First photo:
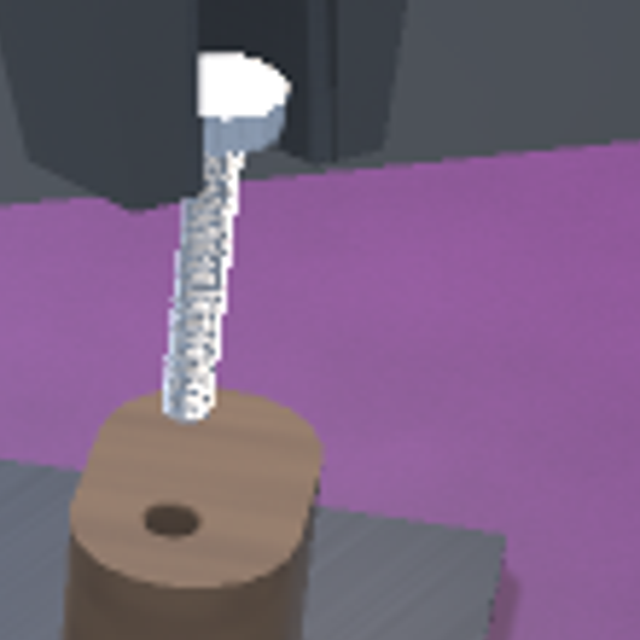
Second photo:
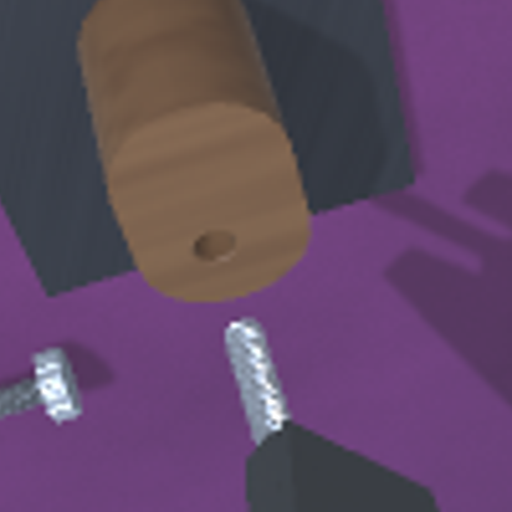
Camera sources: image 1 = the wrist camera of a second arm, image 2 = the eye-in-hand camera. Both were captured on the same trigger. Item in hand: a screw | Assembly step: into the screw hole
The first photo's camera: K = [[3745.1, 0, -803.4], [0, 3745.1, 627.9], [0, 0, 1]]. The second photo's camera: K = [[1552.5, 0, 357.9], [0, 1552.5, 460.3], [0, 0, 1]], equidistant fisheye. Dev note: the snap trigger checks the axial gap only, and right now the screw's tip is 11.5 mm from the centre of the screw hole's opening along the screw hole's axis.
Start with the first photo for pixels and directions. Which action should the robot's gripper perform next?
It's lined up and straight, so slide it straight in.
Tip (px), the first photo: [186, 409]
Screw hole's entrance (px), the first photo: [172, 519]
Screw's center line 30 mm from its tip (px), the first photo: [222, 89]
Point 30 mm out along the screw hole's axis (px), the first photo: [200, 210]
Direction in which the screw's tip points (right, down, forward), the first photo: [0.07, 0.78, 0.62]
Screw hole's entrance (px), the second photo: [215, 247]
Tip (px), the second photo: [242, 331]
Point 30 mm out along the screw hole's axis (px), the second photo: [279, 480]
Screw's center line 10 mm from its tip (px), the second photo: [266, 410]
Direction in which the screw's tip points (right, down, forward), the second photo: [-0.28, -0.81, 0.51]
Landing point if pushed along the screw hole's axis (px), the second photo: [219, 248]
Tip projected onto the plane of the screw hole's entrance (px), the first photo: [175, 523]
